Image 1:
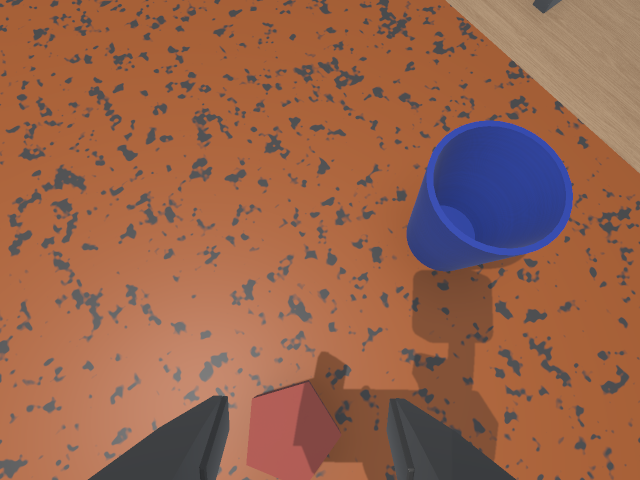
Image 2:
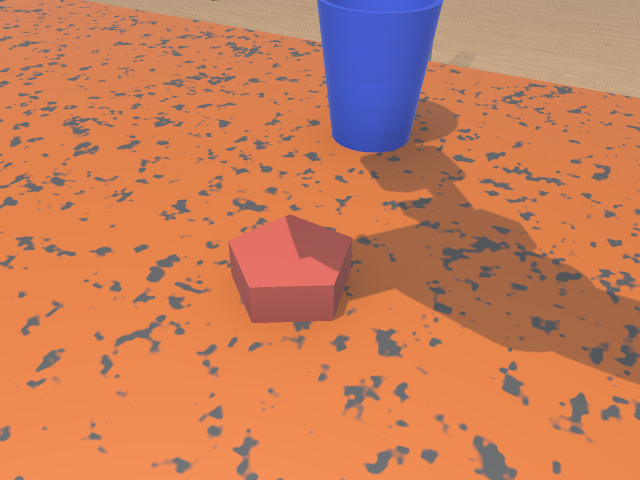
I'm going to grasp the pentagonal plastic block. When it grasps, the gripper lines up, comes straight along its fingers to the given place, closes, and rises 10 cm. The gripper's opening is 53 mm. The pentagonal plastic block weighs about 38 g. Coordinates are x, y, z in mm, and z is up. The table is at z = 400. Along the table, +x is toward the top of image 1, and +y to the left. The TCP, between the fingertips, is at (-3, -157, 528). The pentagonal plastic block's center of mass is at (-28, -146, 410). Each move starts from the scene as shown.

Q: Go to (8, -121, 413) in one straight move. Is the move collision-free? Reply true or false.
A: false

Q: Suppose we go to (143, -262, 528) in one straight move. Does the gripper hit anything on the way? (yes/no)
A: no

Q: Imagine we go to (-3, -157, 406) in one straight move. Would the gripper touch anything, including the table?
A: Yes.

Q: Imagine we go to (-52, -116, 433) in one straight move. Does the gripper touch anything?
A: No.
